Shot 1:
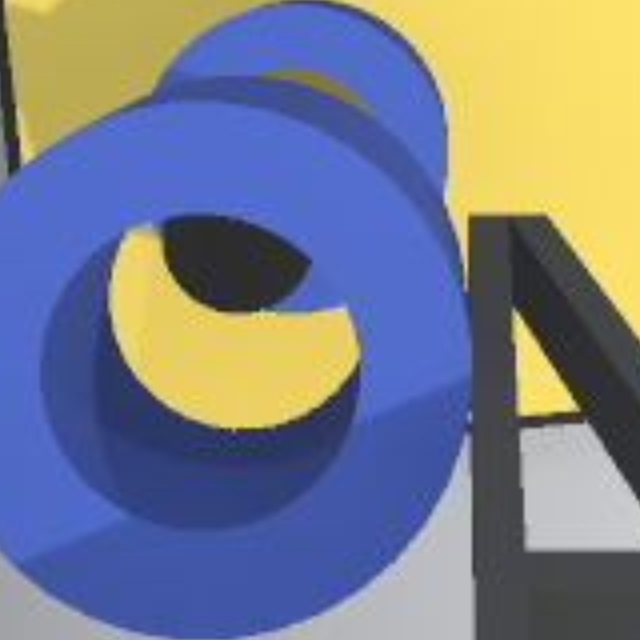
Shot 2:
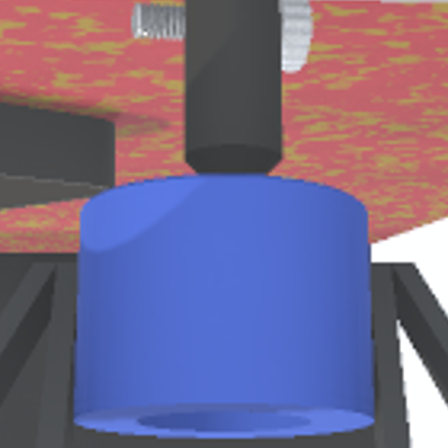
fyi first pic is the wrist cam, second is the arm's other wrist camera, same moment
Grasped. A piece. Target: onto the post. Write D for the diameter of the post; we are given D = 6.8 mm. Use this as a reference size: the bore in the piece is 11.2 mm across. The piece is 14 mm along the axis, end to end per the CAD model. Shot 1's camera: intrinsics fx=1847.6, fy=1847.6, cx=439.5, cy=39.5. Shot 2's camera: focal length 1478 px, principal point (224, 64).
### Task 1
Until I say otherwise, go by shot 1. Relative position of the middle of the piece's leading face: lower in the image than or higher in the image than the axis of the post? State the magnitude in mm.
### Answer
lower, 2 mm

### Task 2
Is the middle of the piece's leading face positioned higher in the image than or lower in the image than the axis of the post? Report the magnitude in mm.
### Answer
lower, 2 mm

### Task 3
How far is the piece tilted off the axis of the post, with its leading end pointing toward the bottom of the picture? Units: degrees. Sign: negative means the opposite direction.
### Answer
0.0

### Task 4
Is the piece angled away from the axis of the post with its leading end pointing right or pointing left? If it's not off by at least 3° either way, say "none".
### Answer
none
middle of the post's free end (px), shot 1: (234, 243)
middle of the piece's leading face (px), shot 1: (241, 298)
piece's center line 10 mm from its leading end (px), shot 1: (213, 350)
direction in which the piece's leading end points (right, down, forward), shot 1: [0.00, -0.05, 1.00]
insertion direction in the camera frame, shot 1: [0.00, -0.05, 1.00]
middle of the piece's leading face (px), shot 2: (224, 211)
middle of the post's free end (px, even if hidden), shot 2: (233, 180)
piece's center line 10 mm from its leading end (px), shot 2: (223, 363)
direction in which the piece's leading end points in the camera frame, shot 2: [0.00, -0.94, 0.34]
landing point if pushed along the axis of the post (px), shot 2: (224, 172)
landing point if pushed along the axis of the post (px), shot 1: (248, 287)
